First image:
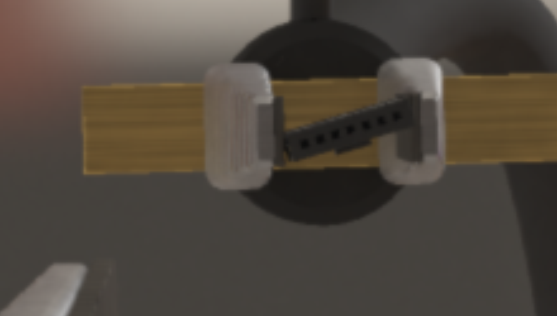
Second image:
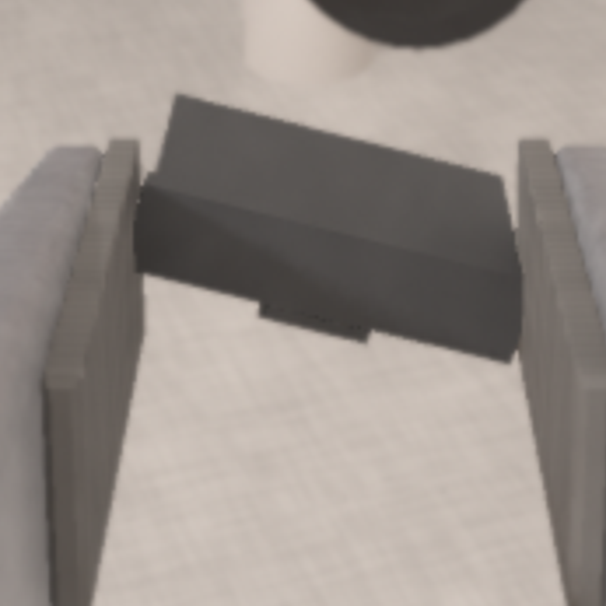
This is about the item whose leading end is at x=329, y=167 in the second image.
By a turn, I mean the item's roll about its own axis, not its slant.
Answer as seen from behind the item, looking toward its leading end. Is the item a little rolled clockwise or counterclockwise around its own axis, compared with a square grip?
clockwise

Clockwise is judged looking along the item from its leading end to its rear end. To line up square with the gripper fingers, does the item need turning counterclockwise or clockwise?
clockwise
